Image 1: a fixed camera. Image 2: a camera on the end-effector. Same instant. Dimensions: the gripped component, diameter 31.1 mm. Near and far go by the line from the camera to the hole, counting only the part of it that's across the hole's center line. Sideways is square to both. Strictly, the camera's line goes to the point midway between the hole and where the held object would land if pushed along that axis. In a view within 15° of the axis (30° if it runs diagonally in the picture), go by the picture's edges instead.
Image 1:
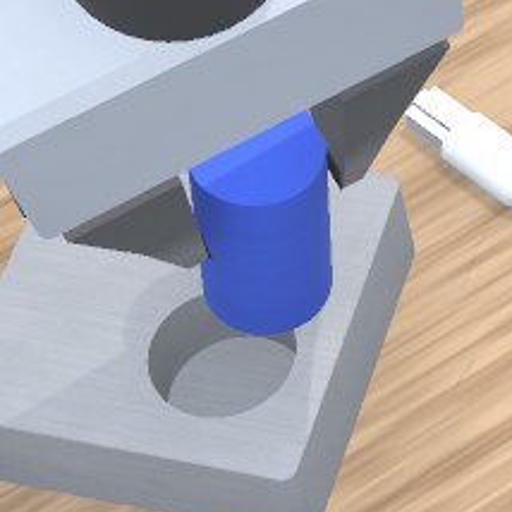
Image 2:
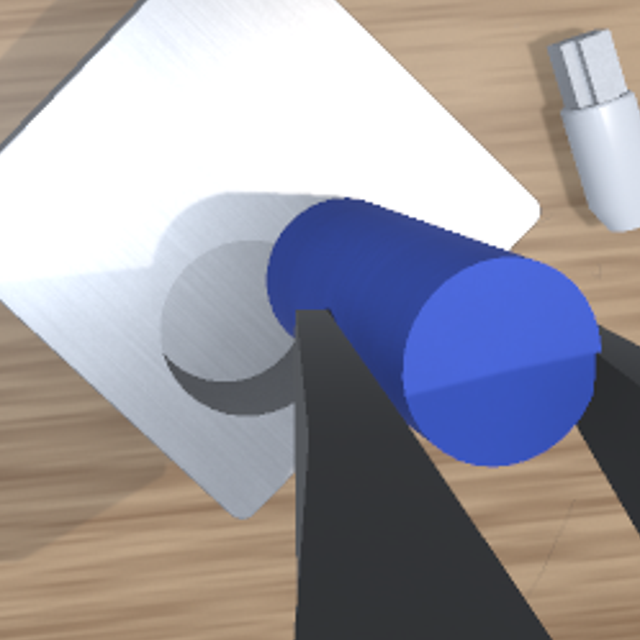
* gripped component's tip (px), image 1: (267, 280)
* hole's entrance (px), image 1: (222, 352)
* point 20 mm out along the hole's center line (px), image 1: (206, 312)
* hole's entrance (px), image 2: (249, 328)
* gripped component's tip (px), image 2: (342, 275)
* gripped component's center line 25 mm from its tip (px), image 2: (400, 307)
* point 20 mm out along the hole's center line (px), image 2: (272, 354)
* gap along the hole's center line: 3 mm
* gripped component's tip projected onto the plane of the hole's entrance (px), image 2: (337, 273)
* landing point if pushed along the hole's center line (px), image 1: (269, 286)

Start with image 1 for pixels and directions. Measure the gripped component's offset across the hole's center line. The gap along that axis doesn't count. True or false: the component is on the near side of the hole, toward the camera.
False

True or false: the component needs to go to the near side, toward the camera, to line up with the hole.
True

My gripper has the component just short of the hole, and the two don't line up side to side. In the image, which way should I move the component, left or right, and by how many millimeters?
Left, 16 mm

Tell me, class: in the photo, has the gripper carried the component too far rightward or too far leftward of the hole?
It has carried it too far rightward.

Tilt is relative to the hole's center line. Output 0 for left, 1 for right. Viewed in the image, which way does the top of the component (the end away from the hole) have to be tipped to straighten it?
0

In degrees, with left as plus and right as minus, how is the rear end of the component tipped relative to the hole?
-6.9°

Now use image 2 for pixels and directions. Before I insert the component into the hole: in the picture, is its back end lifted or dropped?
Dropped

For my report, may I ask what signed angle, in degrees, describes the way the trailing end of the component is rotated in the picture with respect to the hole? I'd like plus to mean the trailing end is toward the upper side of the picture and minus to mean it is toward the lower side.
-2.0°
